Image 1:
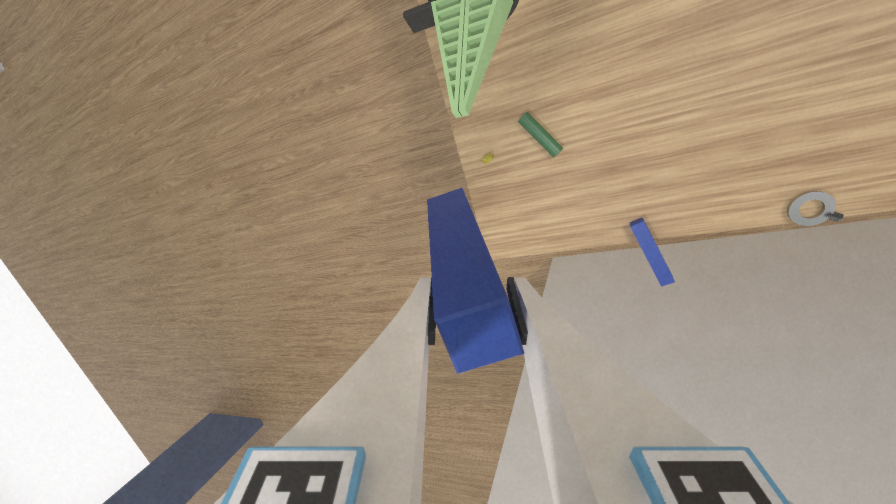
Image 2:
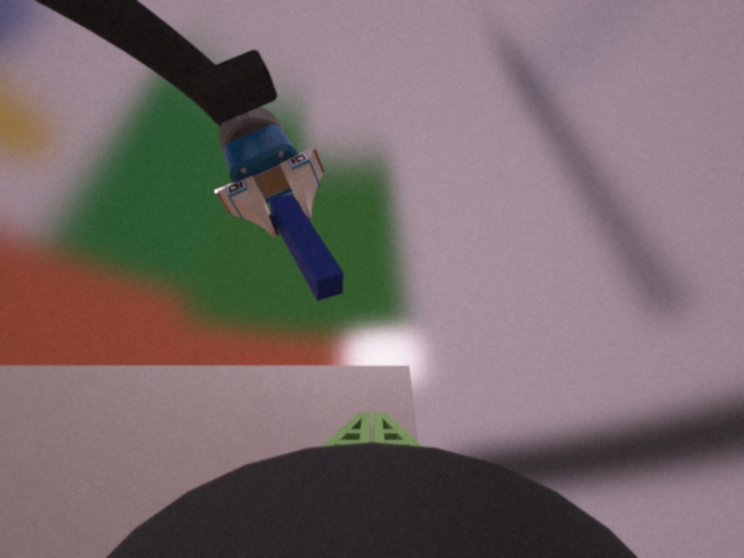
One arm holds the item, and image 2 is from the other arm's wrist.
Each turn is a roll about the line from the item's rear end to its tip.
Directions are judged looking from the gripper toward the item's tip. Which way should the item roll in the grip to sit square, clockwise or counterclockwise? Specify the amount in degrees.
Clockwise, 18.2°
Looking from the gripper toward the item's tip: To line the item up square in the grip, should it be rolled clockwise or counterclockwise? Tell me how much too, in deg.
Clockwise, 18.2°
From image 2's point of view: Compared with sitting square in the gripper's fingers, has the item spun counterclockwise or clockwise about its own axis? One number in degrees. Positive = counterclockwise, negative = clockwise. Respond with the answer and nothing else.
-18.2
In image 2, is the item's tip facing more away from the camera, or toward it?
Toward
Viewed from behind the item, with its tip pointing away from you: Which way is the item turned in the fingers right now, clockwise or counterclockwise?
Counterclockwise
